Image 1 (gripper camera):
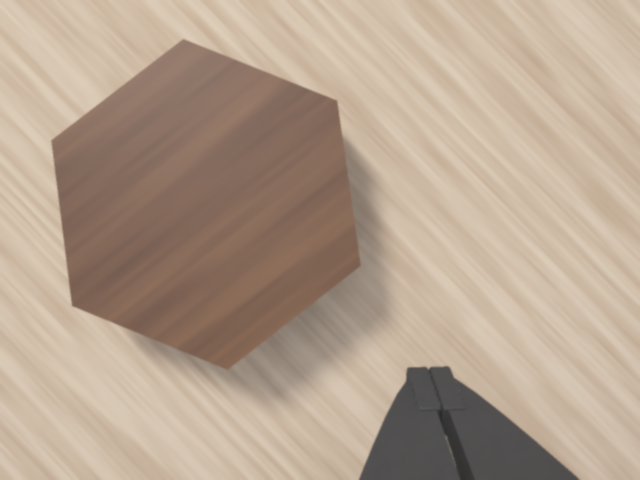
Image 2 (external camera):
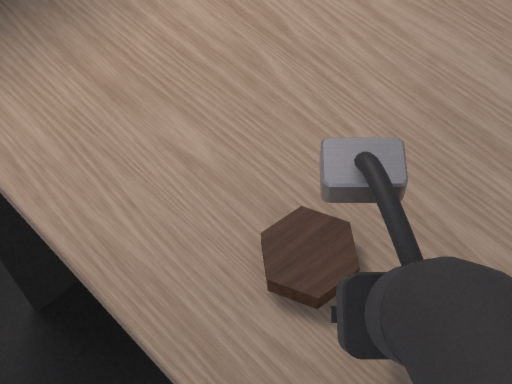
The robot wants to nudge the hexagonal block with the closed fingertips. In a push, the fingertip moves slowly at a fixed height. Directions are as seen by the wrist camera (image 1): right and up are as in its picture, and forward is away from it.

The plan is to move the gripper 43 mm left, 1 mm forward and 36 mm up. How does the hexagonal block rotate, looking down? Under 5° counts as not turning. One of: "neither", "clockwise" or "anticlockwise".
neither
